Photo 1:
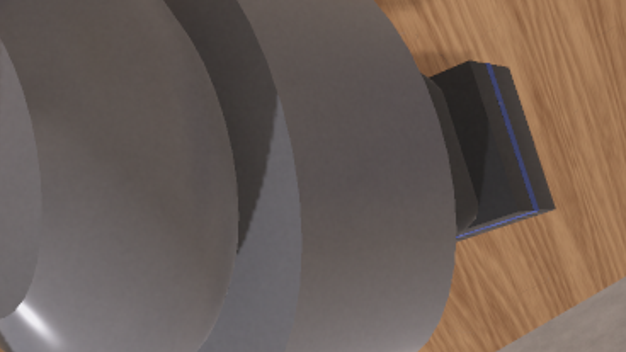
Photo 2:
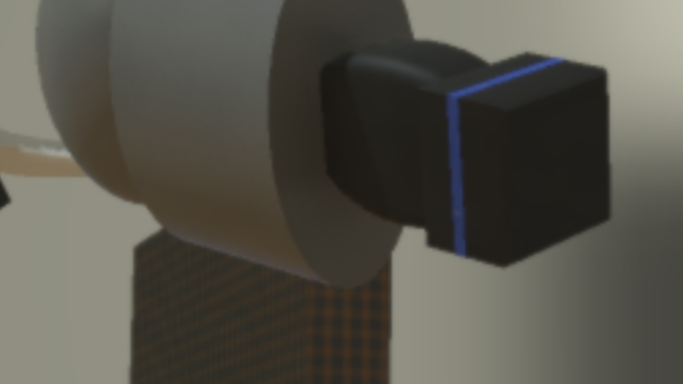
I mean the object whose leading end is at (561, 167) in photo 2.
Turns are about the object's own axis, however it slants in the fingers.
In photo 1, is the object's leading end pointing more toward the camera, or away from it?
away
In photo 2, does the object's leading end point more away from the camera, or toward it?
toward
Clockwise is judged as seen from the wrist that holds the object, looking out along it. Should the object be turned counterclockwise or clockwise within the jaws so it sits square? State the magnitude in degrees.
19° clockwise
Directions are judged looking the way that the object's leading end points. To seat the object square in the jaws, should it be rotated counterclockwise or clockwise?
clockwise
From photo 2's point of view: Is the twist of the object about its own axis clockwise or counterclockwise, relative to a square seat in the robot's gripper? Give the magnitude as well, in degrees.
19° clockwise
